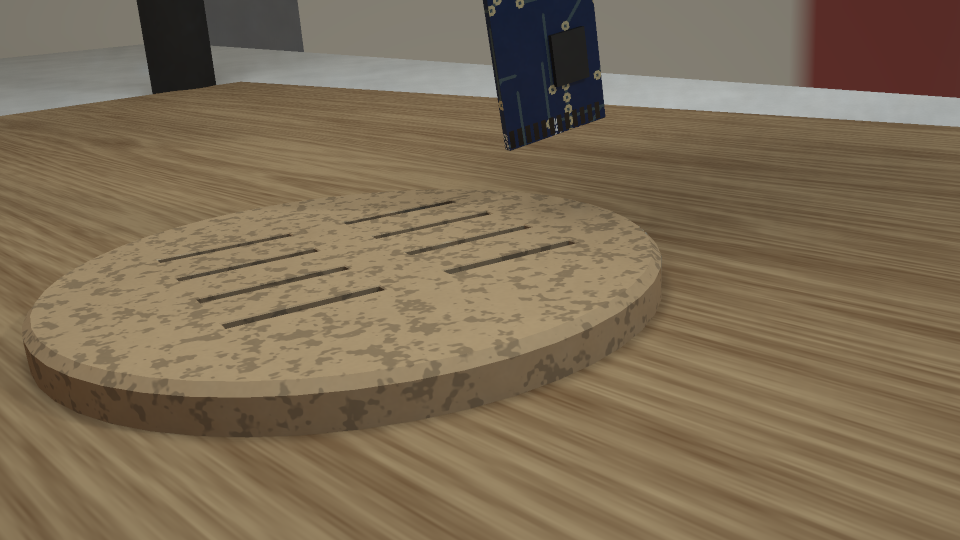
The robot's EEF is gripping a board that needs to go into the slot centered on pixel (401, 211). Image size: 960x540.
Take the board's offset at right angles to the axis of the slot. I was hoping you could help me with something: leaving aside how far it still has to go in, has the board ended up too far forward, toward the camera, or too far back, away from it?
forward

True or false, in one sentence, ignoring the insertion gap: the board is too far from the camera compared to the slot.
False, it is not too far from the camera.

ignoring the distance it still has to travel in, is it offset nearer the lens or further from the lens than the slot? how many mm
nearer the lens, 2 mm

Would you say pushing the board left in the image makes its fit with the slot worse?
No

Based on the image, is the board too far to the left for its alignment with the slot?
No

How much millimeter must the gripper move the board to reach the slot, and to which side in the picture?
34 mm to the left

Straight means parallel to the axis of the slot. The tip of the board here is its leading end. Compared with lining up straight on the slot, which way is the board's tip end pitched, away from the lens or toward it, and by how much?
Away from the lens, 7°

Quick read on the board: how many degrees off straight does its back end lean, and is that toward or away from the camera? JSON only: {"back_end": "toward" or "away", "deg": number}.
{"back_end": "toward", "deg": 7}

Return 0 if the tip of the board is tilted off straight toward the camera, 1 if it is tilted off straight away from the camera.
1

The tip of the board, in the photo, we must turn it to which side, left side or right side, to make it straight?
left

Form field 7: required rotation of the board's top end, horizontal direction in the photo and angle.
Right, 5°
